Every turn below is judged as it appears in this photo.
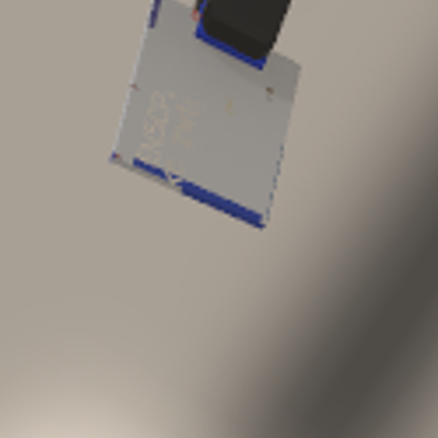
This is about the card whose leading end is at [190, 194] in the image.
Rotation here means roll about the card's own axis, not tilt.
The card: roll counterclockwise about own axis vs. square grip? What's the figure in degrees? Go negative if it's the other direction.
-4.2
